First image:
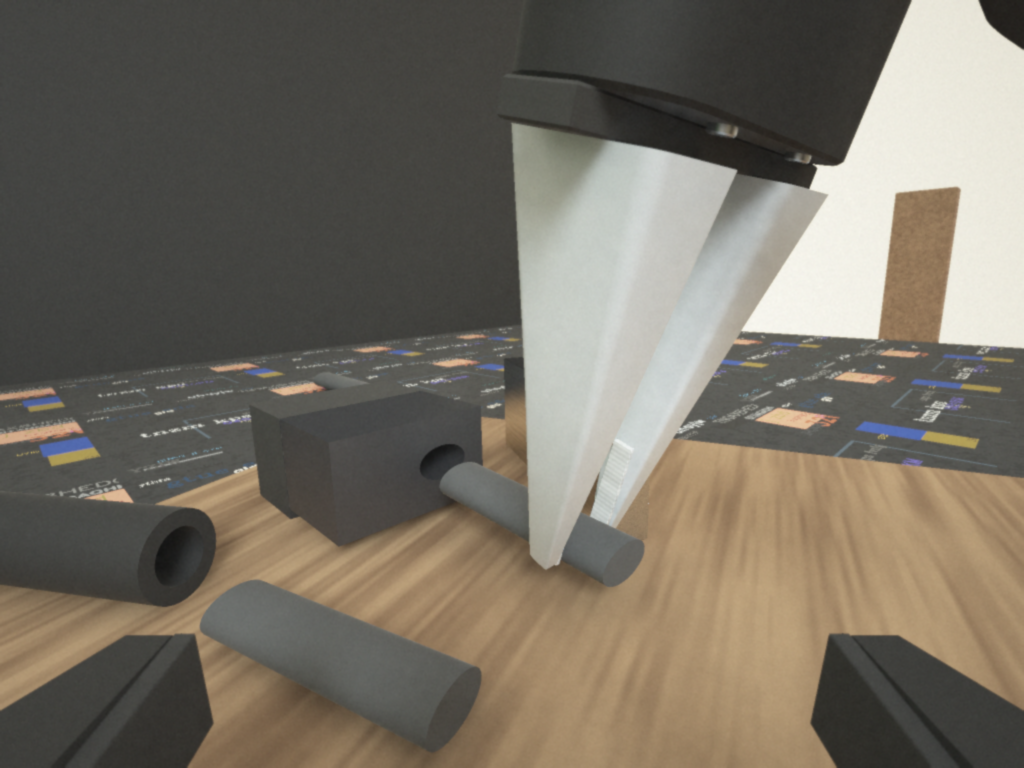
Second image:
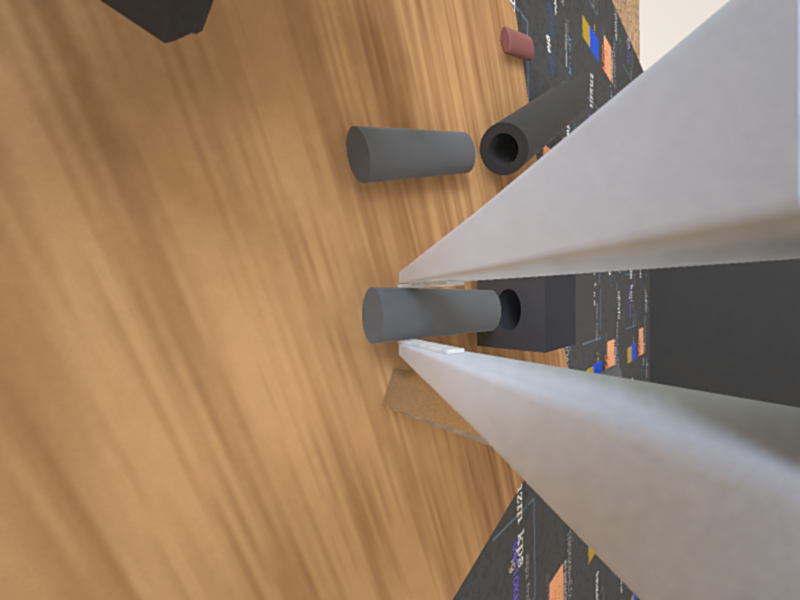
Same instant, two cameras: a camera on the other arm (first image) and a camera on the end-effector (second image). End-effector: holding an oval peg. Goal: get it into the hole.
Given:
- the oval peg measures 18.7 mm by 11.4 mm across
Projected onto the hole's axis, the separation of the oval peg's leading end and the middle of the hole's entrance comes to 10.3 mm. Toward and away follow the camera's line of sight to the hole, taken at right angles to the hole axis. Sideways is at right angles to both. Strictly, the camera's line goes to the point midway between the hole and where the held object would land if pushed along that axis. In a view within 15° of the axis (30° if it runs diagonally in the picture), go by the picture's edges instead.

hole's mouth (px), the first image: (442, 461)
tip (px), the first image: (461, 478)
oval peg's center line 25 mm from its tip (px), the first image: (510, 504)
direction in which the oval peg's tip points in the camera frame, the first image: [-0.69, -0.20, 0.70]
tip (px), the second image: (490, 310)
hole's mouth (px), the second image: (508, 309)
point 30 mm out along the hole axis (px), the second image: (473, 311)
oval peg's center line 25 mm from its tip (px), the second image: (455, 311)
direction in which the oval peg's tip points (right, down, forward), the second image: [0.75, 0.00, 0.67]
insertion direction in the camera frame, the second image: [0.70, 0.00, 0.71]
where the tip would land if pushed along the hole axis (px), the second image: (501, 309)
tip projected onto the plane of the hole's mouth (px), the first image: (443, 471)
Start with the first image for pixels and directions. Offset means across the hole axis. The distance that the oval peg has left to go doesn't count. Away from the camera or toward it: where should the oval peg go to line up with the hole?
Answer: Toward it
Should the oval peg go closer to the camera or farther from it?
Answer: Closer
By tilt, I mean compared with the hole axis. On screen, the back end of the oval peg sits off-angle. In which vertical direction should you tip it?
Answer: Up
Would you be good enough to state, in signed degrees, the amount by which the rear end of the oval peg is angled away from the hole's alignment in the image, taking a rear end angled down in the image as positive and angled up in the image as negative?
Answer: +3°
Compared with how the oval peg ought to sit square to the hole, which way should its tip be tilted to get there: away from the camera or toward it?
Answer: Away from the camera
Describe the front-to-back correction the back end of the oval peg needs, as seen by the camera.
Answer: Leaning toward the camera
